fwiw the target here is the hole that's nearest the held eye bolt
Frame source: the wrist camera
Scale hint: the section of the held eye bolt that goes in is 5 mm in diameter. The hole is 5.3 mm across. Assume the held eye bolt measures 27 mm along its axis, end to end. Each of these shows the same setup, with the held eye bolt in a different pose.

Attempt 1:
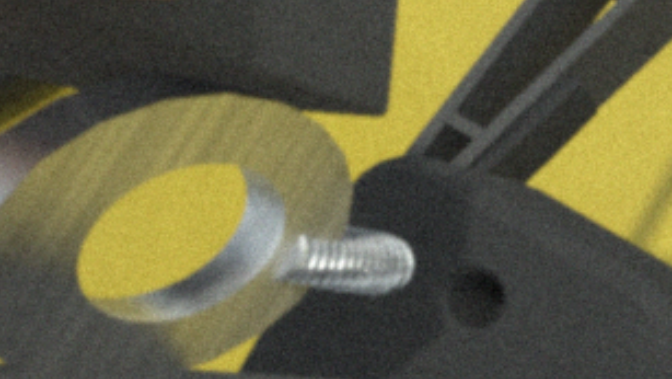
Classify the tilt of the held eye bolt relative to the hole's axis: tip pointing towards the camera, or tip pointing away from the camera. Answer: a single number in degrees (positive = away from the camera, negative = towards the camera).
1
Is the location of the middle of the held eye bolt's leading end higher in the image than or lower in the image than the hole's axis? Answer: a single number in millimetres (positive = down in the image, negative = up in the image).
-2.3
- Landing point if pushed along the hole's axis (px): [473, 274]

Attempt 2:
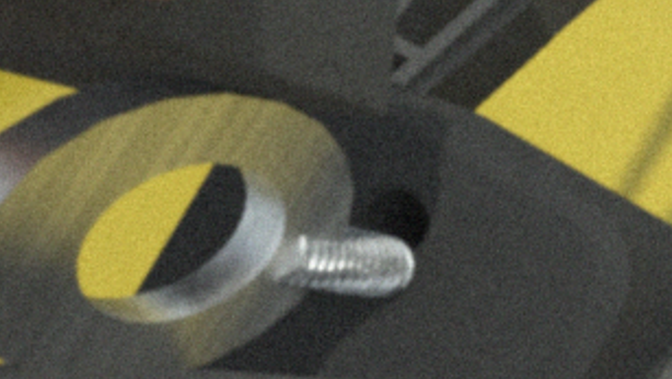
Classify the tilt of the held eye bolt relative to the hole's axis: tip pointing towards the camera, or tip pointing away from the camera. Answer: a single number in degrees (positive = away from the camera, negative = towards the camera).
1
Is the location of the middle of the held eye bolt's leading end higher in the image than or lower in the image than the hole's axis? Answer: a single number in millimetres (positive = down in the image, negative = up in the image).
3.6
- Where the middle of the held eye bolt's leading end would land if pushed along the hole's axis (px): [387, 266]

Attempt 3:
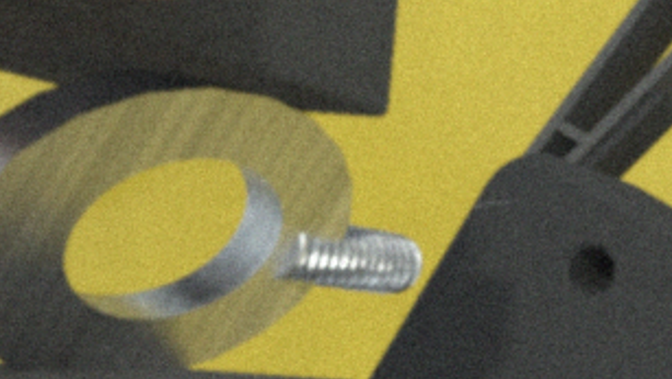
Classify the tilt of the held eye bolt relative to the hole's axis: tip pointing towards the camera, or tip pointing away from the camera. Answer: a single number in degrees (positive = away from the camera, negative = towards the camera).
-2
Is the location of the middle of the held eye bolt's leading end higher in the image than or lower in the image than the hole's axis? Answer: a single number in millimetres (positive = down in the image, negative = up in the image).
2.2
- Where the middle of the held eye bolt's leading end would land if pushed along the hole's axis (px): [602, 292]

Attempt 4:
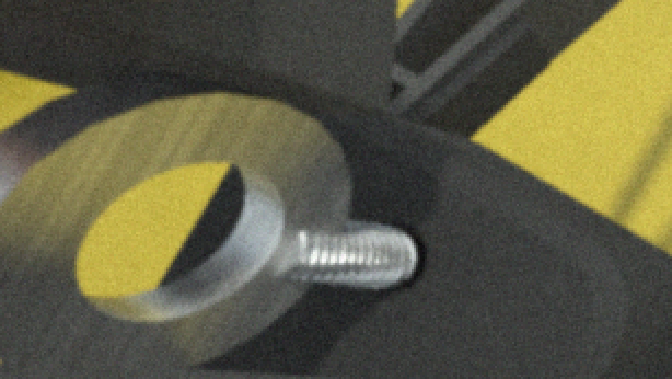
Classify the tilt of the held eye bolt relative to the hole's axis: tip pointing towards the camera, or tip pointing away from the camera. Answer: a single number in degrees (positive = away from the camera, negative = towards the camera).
0
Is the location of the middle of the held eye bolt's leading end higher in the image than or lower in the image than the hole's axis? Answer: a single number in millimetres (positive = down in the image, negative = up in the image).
0.0
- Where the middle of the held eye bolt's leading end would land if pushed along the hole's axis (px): [388, 257]
